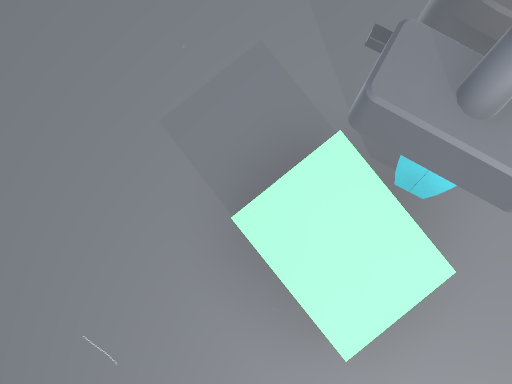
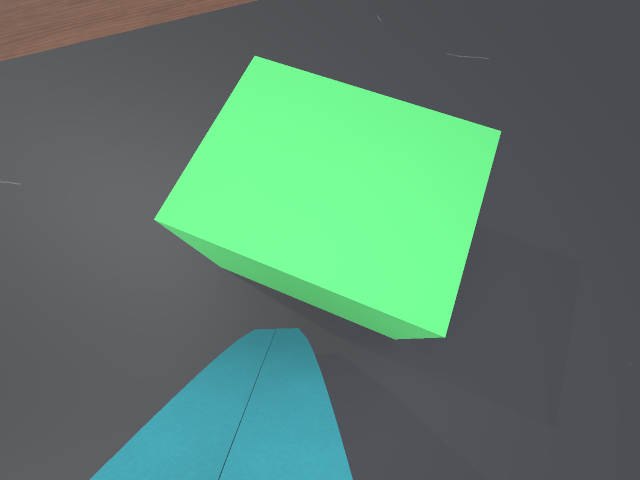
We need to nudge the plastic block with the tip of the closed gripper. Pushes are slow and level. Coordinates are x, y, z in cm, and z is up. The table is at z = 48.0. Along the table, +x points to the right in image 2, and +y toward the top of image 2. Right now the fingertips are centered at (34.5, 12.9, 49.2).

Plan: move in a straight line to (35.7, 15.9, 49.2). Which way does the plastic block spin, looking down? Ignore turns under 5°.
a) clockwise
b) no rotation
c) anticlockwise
b
